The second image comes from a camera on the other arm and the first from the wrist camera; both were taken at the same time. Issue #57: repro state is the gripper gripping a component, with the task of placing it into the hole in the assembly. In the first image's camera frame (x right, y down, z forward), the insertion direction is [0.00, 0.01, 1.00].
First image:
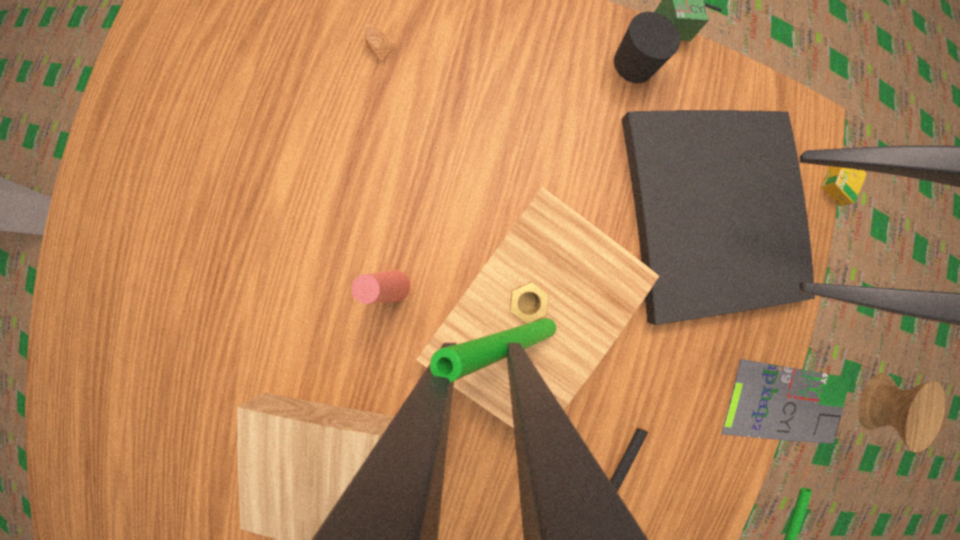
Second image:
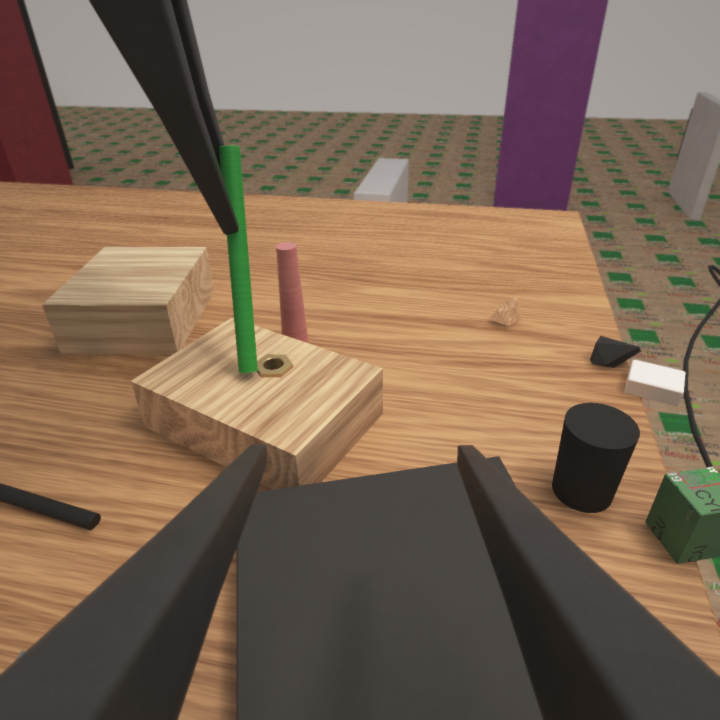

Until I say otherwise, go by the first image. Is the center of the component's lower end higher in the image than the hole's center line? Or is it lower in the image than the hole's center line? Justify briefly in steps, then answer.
Leading end at (546, 327), hole at (529, 303)
Gap along the axis ≈ 2.2 mm
Pushed straight in, it lands at (546, 327)
Its miss has a component of 24.5 px down in the image
Scale that way ≈ 1.84 px/mm
Offset = 24.5 / 1.84 = 13.3 mm
So: lower

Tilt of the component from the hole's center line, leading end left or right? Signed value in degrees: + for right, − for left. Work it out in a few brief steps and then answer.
Leading end at (546, 327)
50 mm back along its center line: (517, 339)
If it were straight, that would be at (562, 340)
The difference has a component of 43.7 px left
At about 2.27 px/mm, that's 43.7 / 2.27 = 19.3 mm
Its rear end leans asin(19.3 / 50) = 23° that way, so its leading end points right
So: 23

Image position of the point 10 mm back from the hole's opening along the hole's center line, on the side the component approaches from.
(531, 304)

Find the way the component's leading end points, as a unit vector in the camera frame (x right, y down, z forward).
[0.39, 0.02, 0.92]

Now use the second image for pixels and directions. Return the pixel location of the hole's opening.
(273, 363)

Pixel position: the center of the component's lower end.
(248, 370)

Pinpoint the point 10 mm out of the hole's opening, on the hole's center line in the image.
(271, 349)

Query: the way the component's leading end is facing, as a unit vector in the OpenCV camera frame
[0.04, 0.98, 0.20]

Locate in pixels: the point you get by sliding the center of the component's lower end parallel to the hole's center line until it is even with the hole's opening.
(248, 374)

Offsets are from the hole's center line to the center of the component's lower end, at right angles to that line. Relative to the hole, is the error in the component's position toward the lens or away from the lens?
Toward the lens

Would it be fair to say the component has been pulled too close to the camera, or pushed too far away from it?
pulled
